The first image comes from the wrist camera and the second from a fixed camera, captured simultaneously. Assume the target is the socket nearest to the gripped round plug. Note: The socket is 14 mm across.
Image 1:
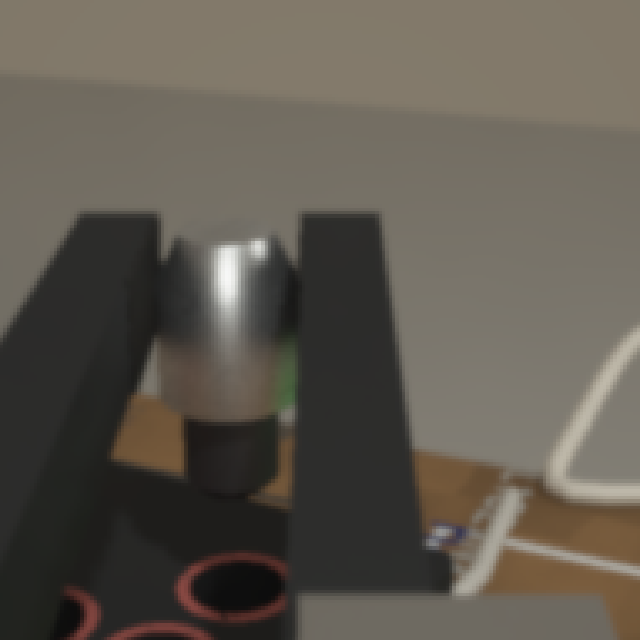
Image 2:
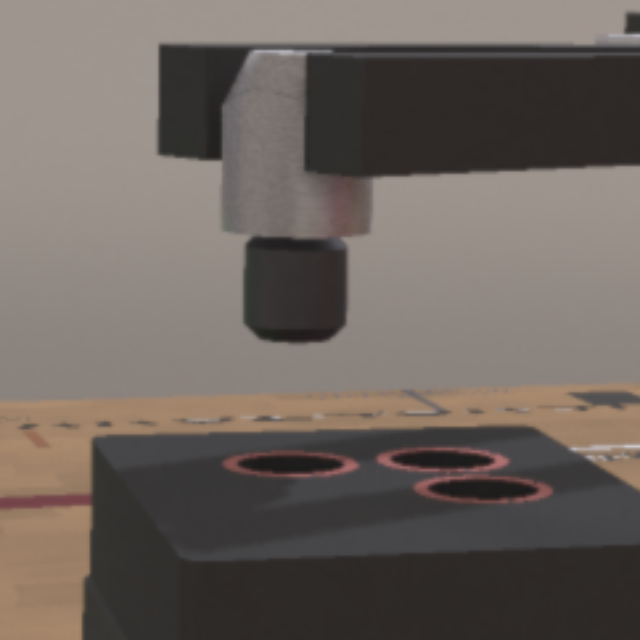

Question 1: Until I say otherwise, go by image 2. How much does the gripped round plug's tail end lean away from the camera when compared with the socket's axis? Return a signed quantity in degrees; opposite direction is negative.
0.1
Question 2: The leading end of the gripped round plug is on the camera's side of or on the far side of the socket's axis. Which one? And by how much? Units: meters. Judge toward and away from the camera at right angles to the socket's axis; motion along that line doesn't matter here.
Camera's side, 0.0002 m
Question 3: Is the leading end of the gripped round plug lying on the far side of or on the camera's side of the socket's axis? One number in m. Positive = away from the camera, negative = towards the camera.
-0.0002
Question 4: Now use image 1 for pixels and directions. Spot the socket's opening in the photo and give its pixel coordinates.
(237, 586)
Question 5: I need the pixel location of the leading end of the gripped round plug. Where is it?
(232, 483)
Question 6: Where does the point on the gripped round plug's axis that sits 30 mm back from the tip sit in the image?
(227, 280)
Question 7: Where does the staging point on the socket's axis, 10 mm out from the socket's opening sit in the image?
(236, 524)
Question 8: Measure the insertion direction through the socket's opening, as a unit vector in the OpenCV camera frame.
[0.00, 0.95, 0.31]
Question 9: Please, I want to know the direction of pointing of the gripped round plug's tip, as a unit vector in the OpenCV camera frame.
[0.00, 0.95, 0.31]
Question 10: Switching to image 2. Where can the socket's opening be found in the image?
(290, 464)
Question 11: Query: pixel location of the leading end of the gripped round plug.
(294, 338)
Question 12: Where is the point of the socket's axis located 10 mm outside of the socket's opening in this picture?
(292, 388)
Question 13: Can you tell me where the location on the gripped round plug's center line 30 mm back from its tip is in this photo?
(299, 105)
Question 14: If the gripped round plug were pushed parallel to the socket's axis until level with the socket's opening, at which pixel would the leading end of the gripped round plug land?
(292, 464)
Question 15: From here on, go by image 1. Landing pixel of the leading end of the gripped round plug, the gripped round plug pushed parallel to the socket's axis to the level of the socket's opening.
(235, 586)
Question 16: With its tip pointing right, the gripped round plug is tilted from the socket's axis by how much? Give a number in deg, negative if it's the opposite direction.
-0.1
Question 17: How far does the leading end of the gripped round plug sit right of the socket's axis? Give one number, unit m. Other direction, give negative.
-0.0003
